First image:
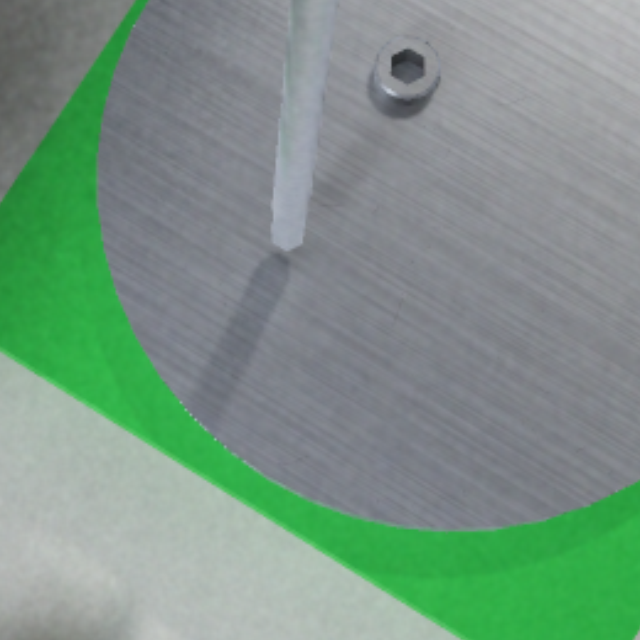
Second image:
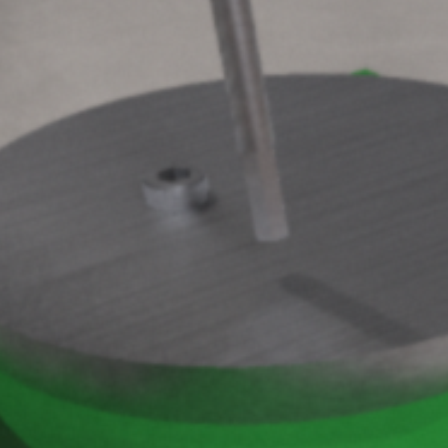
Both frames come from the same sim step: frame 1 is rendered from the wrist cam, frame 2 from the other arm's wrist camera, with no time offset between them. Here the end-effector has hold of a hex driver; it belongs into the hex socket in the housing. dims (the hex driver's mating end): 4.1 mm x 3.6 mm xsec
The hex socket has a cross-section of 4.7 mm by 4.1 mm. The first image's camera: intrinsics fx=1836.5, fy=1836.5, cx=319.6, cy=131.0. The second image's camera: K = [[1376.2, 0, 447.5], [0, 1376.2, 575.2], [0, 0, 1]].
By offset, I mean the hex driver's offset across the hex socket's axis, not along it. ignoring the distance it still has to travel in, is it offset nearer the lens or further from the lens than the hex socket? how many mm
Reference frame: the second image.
nearer the lens, 23.2 mm

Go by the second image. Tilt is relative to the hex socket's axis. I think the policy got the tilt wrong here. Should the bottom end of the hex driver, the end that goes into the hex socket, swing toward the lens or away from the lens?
away

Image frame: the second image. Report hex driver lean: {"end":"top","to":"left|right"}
{"end":"top","to":"left"}

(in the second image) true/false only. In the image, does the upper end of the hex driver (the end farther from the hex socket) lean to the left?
true

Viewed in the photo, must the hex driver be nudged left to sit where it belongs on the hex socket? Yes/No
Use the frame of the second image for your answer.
Yes
